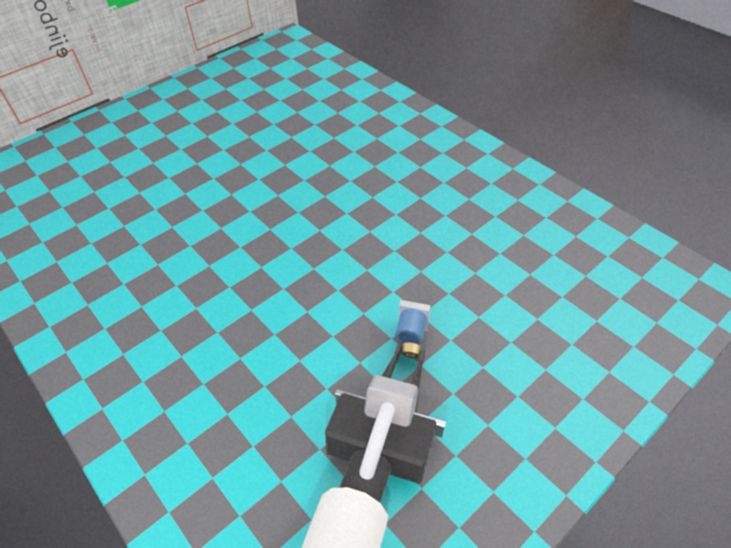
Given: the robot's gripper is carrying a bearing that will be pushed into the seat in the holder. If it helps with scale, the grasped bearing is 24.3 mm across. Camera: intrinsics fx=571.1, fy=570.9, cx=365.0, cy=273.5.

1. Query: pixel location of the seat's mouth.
(408, 337)
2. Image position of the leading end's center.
(411, 346)
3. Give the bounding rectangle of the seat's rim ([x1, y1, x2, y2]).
[398, 331, 418, 344]
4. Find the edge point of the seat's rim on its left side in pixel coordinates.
(398, 335)
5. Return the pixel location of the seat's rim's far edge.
(407, 343)
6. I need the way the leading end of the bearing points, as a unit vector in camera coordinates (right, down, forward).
[0.19, -0.89, 0.42]
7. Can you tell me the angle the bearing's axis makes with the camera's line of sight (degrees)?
71
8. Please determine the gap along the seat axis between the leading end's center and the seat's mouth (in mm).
6.0
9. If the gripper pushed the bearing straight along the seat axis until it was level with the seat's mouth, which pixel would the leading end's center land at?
(412, 342)
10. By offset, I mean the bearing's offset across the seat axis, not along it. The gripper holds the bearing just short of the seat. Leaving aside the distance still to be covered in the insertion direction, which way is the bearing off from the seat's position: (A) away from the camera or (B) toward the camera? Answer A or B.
A
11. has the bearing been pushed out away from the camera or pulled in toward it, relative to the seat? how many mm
pushed out away from the camera, 7.2 mm
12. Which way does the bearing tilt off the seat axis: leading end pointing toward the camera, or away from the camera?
toward
